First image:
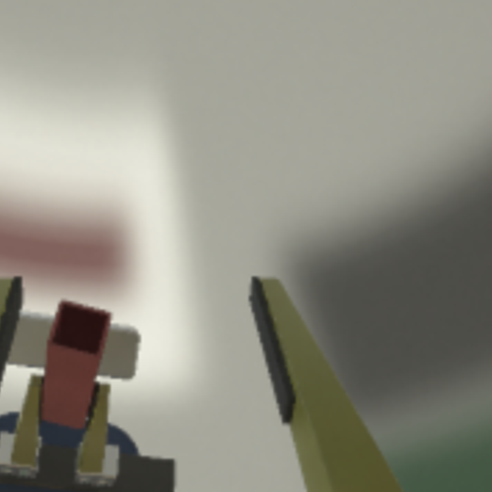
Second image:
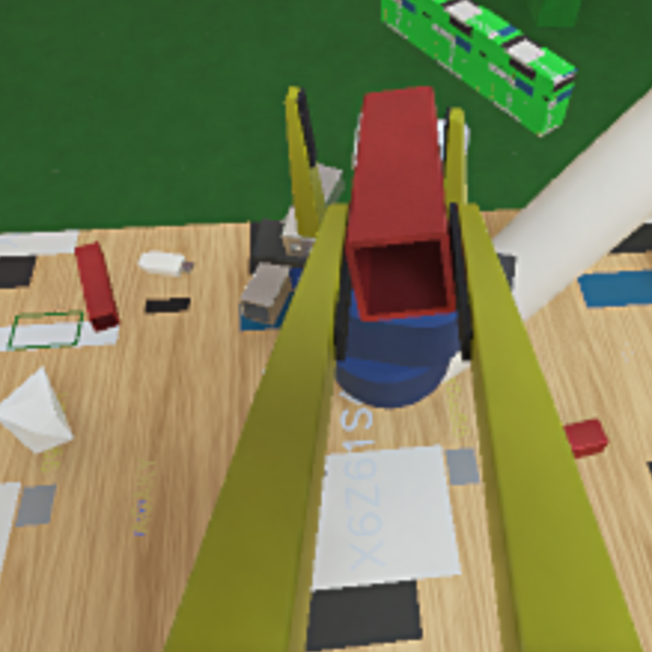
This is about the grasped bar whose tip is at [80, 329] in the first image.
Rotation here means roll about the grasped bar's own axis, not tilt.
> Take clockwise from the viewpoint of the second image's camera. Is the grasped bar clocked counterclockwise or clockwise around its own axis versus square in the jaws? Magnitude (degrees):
counterclockwise, 8 degrees
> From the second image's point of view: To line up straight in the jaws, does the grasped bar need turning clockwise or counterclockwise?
clockwise
